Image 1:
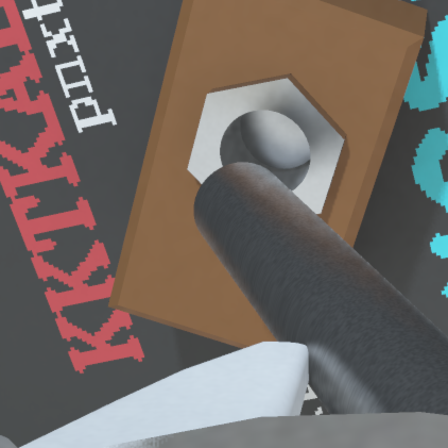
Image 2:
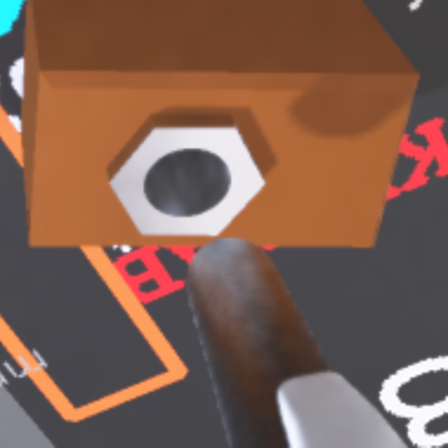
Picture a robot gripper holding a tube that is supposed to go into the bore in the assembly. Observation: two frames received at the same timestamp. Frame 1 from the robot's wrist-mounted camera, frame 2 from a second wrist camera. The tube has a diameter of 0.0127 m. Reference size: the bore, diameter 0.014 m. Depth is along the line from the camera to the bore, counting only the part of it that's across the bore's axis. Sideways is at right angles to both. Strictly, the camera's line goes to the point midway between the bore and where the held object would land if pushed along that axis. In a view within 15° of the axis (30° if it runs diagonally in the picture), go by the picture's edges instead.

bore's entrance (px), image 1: (265, 154)
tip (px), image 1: (240, 207)
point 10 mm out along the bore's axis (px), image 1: (253, 173)
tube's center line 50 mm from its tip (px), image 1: (384, 371)
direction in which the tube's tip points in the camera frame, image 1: [-0.42, -0.35, 0.84]
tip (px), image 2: (232, 284)
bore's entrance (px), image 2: (187, 183)
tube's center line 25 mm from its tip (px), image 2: (271, 379)
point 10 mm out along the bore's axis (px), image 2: (202, 230)
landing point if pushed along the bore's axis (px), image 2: (198, 180)
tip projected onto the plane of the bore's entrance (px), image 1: (265, 165)
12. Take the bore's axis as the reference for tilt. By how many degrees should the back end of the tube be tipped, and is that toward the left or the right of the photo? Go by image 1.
22°, toward the left.
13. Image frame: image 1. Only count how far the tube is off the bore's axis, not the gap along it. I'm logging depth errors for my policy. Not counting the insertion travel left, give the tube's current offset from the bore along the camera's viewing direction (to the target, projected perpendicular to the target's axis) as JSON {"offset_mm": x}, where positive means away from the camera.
{"offset_mm": 1.5}
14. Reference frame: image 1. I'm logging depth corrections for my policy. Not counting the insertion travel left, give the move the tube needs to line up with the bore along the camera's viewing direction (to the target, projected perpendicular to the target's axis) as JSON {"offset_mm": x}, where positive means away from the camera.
{"offset_mm": -1.5}
